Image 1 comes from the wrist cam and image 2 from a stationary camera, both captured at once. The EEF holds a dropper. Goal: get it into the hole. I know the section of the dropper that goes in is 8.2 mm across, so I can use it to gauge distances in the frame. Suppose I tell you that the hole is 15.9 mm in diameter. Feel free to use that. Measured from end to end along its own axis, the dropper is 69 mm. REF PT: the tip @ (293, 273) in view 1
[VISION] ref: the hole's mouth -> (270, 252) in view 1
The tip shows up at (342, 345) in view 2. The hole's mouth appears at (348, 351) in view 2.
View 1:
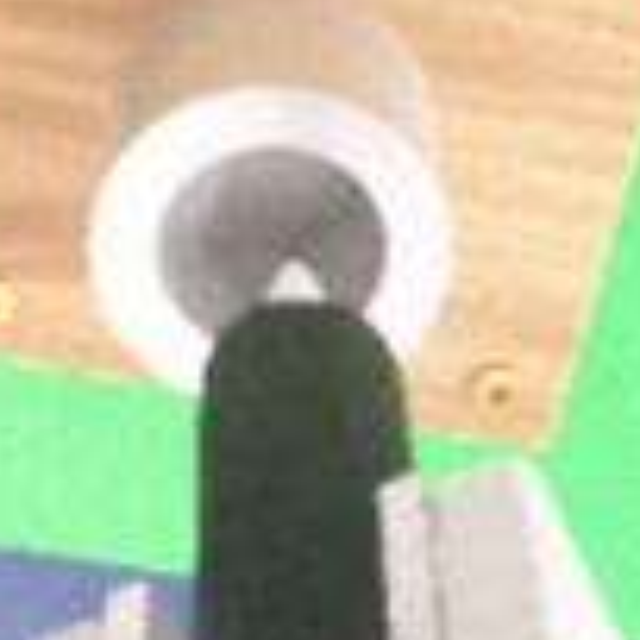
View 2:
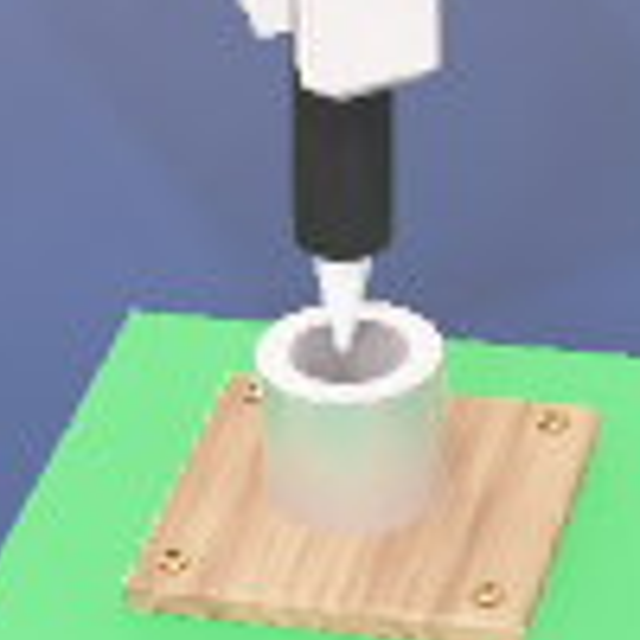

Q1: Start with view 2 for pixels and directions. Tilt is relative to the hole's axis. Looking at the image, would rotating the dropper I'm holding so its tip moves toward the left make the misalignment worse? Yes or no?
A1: Yes
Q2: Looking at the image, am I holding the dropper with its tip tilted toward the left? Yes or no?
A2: Yes
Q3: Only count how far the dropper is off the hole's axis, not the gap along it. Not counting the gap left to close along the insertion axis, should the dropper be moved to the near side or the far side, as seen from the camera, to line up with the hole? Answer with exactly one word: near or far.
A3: far
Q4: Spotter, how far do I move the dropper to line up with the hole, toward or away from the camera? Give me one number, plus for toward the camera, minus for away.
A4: -1.4 mm
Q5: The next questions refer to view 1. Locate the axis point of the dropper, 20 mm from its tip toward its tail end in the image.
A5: (302, 418)
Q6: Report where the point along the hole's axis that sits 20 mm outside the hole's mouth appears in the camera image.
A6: (273, 406)
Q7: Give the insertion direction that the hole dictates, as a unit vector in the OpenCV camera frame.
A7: [0.00, -0.47, 0.88]
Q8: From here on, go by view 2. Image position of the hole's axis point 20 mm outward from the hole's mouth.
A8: (341, 215)
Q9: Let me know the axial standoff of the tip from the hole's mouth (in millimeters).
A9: 1.8
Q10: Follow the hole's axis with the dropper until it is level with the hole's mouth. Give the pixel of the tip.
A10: (343, 357)
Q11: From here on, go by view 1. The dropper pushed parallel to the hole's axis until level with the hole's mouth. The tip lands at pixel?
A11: (293, 260)
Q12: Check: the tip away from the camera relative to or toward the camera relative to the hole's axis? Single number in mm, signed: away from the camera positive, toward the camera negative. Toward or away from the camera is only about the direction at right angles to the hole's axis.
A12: +0.6
